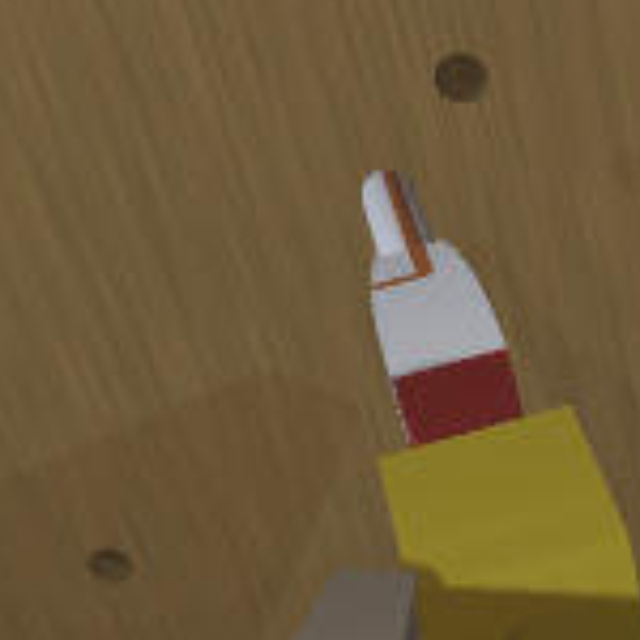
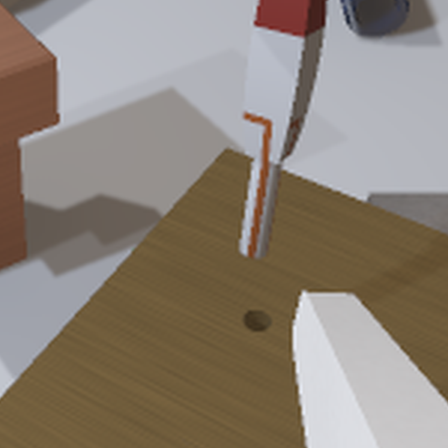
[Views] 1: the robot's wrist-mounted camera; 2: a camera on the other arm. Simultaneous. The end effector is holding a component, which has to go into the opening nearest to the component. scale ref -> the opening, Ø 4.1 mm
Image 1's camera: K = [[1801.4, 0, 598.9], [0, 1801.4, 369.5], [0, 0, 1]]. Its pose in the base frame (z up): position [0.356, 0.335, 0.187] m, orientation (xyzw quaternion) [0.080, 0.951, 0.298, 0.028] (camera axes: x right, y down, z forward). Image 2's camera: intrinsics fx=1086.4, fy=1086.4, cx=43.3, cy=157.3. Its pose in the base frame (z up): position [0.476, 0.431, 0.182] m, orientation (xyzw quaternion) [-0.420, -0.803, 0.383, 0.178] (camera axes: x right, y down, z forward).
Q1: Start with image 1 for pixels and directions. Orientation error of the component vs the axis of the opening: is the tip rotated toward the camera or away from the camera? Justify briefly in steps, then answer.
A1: Tip at (388, 193)
30 mm back along its center line: (459, 406)
If it were straight, that would be at (331, 467)
The difference has a component of 70.9 px toward the camera
At about 14.88 px/mm, that's 70.9 / 14.88 = 4.8 mm
Its rear end leans asin(4.8 / 30) = 9° that way, so its tip points away from the camera
Answer: away

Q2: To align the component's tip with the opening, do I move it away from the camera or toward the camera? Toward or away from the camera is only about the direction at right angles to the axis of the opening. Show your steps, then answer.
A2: Image 1: tip at (388, 193), opening at (461, 78)
Image 2: tip at (253, 251), opening at (257, 320)
Let g be the gap along the axis, d the offset away from image 1's camera, and s the offset to the right in image 1
s ≈ -3.6 mm
In image 1 it looks 8.4 mm out along the axis: 0.44 g + 0.9 d + 0.03 s = 8.4
In image 2 it looks 8.8 mm out along the axis: 0.67 g - 0.51 d + 0.54 s = 8.8
Solving: g = 16.9 mm, d = 1.2 mm
Answer: toward

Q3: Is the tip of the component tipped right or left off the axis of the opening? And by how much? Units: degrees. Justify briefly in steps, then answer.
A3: Tip at (388, 193)
30 mm back along its center line: (459, 406)
If it were straight, that would be at (331, 467)
The difference has a component of 114.7 px right
At about 18.82 px/mm, that's 114.7 / 18.82 = 6.1 mm
Its rear end leans asin(6.1 / 30) = 12° that way, so its tip points left
Answer: left, 12°
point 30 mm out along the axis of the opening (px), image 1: (428, 292)
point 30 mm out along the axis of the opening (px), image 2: (279, 159)
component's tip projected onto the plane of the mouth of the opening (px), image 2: (242, 337)
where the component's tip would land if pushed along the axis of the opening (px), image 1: (410, 83)

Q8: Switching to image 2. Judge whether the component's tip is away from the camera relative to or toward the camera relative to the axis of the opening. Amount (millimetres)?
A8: toward, 3.5 mm

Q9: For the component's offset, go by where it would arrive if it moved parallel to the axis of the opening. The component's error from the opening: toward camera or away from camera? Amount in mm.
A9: Toward camera, 3.5 mm.

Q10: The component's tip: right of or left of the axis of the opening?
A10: left
